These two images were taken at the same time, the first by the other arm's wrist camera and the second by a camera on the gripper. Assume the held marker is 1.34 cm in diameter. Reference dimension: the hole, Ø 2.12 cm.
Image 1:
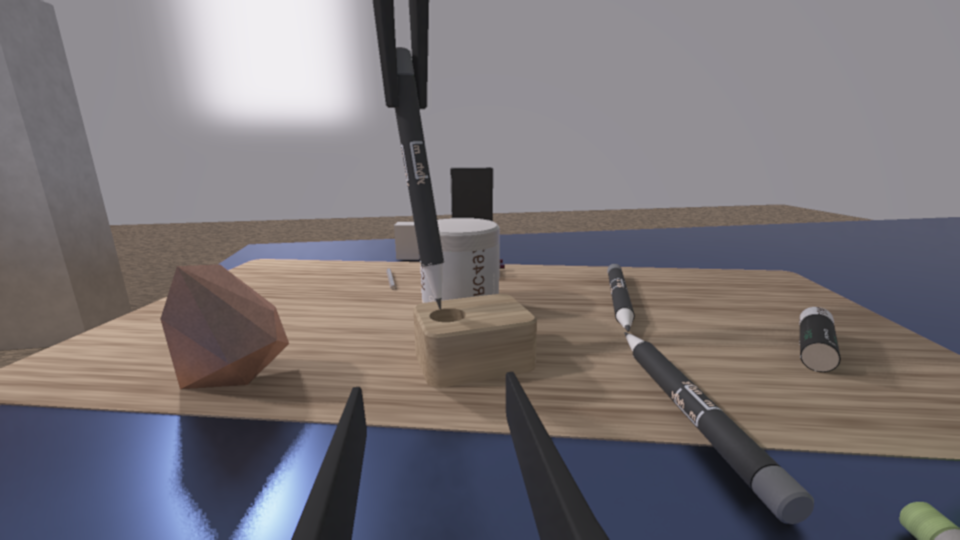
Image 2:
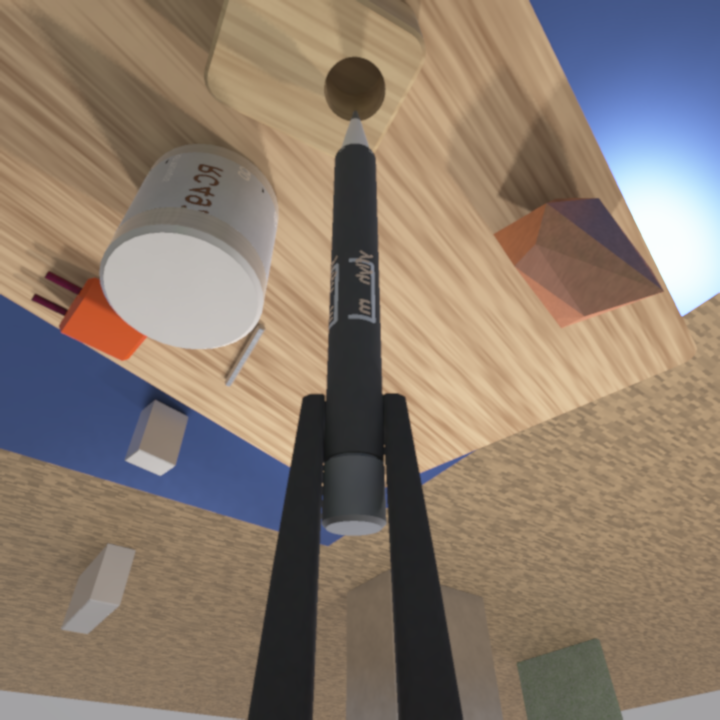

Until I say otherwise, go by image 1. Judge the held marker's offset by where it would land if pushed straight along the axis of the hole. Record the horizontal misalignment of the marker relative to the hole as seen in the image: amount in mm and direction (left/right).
4 mm left
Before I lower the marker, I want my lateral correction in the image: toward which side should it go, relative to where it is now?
The right.
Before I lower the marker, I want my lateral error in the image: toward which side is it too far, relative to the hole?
The left.
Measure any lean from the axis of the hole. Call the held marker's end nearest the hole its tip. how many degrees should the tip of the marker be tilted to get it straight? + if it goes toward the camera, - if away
-10°
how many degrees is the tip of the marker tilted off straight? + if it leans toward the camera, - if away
+10°
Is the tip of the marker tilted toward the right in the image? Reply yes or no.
yes
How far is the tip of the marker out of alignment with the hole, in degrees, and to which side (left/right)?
7 degrees, right
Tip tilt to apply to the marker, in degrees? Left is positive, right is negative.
+7°
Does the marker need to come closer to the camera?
Yes.
